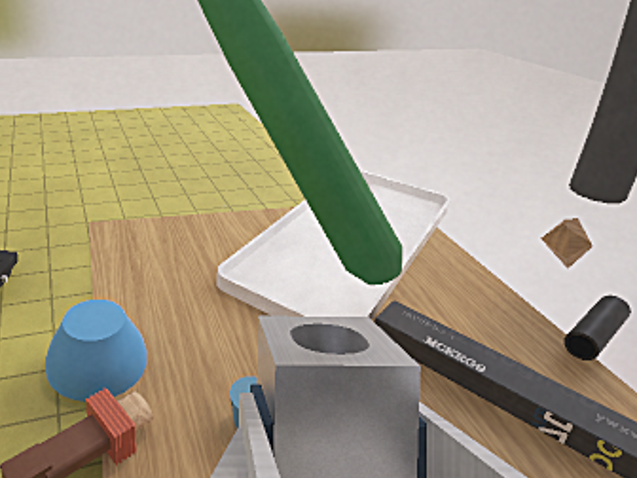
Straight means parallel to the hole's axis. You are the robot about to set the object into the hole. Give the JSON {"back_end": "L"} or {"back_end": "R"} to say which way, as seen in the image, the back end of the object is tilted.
{"back_end": "L"}
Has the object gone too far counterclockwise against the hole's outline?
Yes
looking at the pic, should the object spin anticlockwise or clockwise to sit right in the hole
clockwise
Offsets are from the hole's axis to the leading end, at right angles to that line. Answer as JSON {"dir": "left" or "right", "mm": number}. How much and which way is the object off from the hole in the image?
{"dir": "right", "mm": 9.7}
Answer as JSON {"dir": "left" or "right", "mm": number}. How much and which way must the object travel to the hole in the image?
{"dir": "left", "mm": 9.7}
